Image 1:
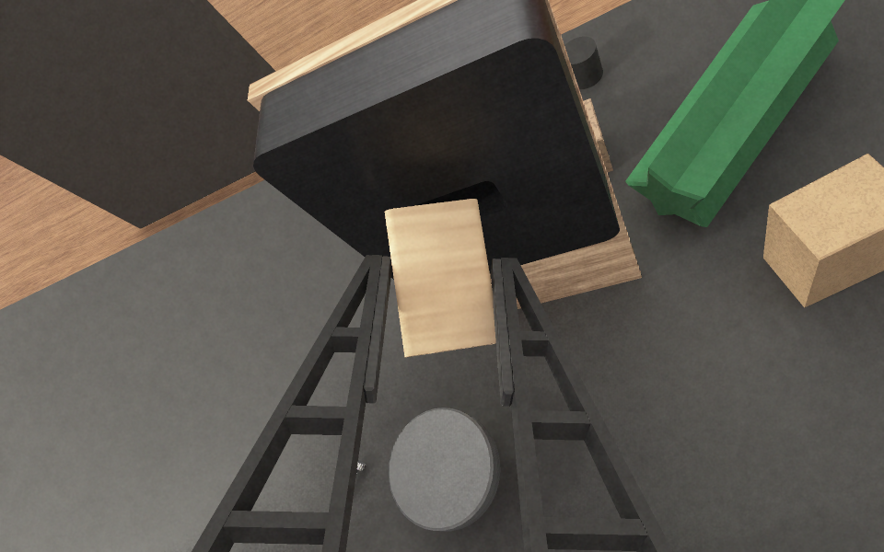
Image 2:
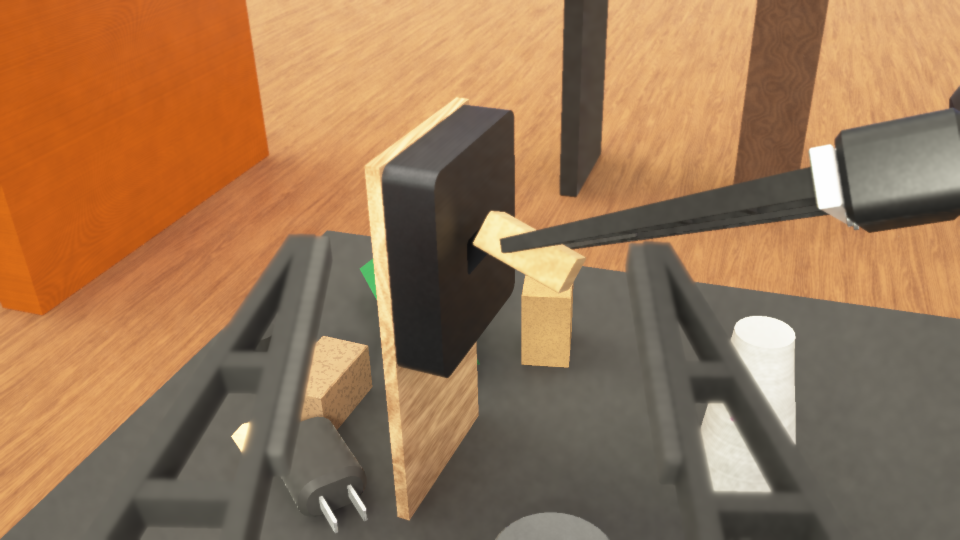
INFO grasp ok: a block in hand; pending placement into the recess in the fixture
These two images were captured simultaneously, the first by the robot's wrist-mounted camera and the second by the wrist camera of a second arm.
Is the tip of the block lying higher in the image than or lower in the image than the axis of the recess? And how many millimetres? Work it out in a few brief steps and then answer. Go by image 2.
Tip at (489, 228), recess at (479, 245)
Gap along the axis ≈ 5.9 mm
Pushed straight in, it lands at (474, 225)
Its miss has a component of 18.5 px toward the top of the picture
Scale that way ≈ 2.66 px/mm
Offset = 18.5 / 2.66 = 7.0 mm
=> higher, 7.0 mm

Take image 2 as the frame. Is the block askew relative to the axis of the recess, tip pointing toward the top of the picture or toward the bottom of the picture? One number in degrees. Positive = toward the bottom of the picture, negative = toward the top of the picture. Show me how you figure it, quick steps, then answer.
Tip at (489, 228)
30 mm back along its center line: (559, 267)
If it were straight, that would be at (567, 241)
The difference has a component of 27.4 px toward the bottom of the picture
At about 2.79 px/mm, that's 27.4 / 2.79 = 9.8 mm
Its back end leans asin(9.8 / 30) = 19° that way, so its tip points toward the top of the picture
=> -19

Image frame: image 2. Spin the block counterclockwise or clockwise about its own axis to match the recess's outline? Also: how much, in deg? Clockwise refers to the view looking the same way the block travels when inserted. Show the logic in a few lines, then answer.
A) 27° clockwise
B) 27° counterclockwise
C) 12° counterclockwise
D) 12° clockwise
Across its tip, its midline runs from (480, 244) to (498, 211)
Matched to the recess, that would run from (484, 242) to (495, 213)
So it's rolled about 27° clockwise
=> B

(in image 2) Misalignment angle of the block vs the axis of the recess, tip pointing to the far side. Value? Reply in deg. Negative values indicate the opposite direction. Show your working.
If it were straight, the block would be seen about 70° from end-on
It's seen about 77° from end-on
Its back end leans 77 - 70 = 7° to the far side, so its tip points to the near side
=> -7

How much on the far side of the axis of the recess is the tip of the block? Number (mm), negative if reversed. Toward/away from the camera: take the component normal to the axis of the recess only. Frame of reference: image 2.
-8.6

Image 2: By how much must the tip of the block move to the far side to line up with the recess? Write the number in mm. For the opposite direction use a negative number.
8.6

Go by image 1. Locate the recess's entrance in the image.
(459, 207)

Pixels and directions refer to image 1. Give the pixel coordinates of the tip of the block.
(430, 211)

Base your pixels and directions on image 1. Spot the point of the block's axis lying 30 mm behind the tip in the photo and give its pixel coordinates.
(448, 328)

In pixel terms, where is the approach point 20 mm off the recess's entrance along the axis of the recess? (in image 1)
(466, 272)

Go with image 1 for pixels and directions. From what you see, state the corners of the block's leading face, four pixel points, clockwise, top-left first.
(384, 209), (478, 197), (471, 213), (386, 224)

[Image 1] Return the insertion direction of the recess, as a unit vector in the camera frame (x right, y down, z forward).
[-0.07, -0.88, 0.47]

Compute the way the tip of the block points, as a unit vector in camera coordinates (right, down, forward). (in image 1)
[-0.15, -0.98, 0.15]

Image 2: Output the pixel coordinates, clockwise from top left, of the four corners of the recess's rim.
(491, 214), (492, 248), (467, 276), (466, 241)

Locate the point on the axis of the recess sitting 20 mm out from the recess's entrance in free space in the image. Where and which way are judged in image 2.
(529, 254)

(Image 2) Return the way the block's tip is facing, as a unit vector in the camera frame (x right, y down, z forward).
[-0.84, -0.49, 0.22]

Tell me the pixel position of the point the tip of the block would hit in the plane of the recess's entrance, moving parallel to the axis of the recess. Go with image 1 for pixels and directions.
(429, 192)

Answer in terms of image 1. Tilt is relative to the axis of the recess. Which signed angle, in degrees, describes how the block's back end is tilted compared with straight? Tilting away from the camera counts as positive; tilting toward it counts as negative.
+20°

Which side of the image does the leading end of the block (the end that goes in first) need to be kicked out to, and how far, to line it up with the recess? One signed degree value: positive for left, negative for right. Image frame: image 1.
-4°

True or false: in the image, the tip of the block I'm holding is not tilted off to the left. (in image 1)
False
